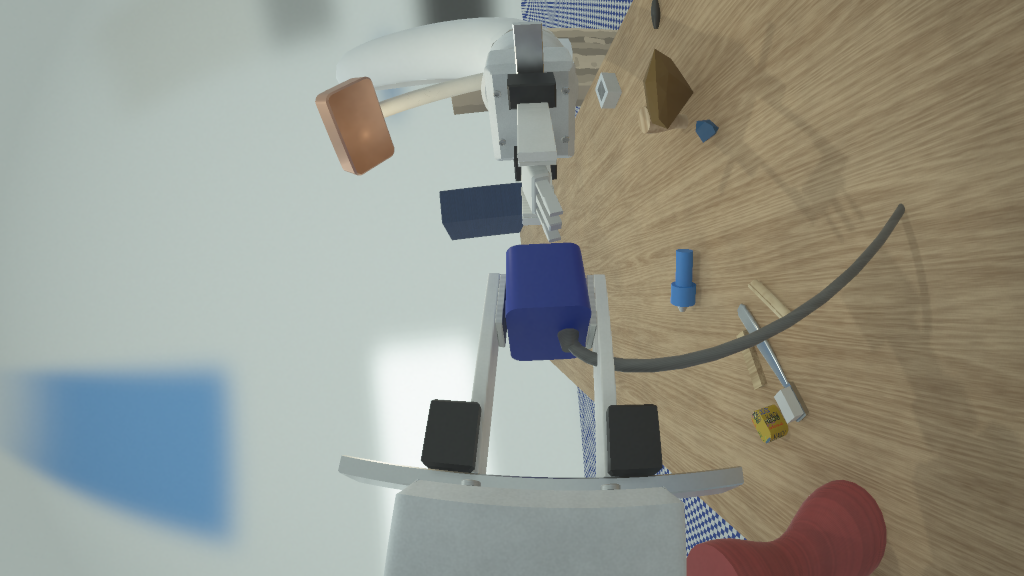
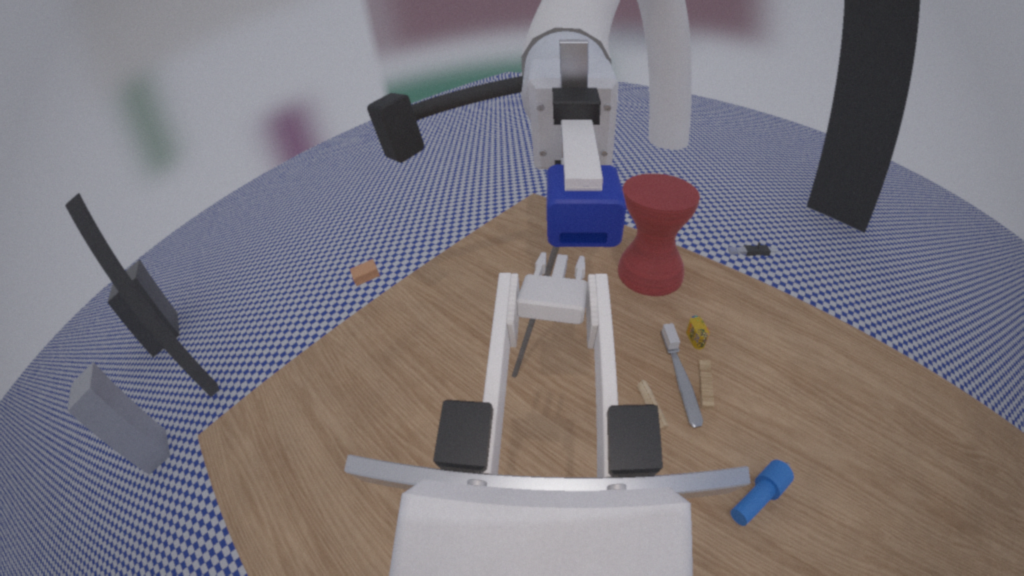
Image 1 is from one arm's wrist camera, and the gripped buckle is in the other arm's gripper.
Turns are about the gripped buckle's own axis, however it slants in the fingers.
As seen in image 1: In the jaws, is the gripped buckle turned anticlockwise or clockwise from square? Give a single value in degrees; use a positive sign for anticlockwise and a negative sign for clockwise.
+1

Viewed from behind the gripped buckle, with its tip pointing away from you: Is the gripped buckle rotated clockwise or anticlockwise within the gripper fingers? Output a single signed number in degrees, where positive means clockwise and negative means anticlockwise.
+1
